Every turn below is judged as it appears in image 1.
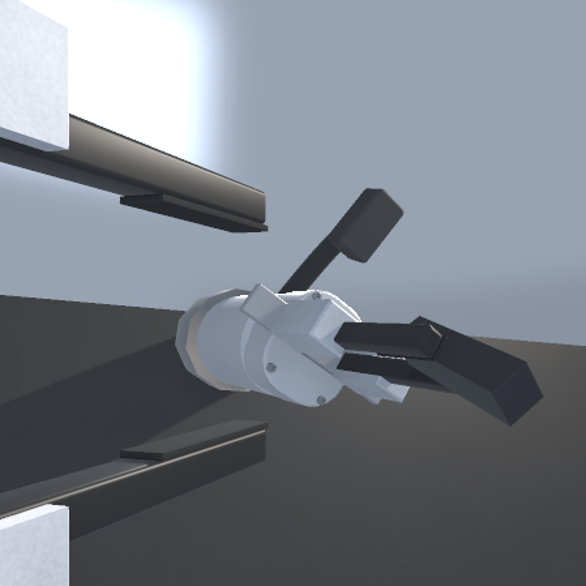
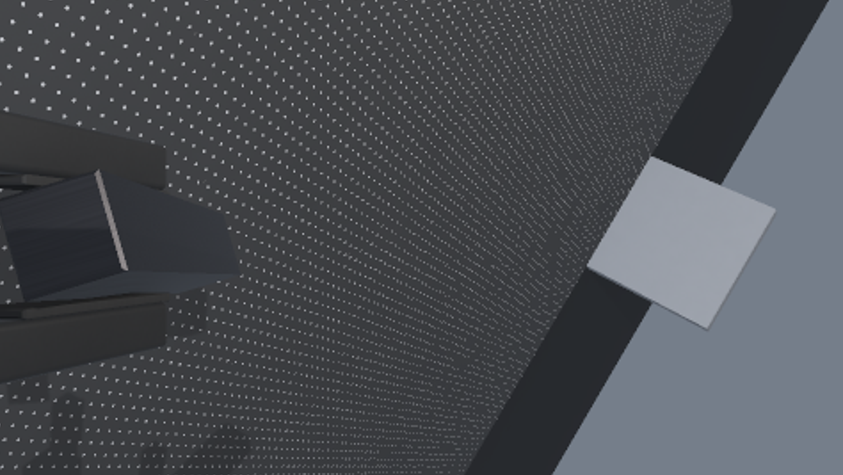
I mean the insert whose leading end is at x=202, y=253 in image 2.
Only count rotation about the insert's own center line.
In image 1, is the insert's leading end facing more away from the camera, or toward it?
Toward
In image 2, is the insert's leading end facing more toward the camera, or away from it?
Away
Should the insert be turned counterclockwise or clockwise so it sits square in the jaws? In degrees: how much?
17 deg counterclockwise
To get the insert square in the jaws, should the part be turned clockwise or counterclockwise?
Counterclockwise
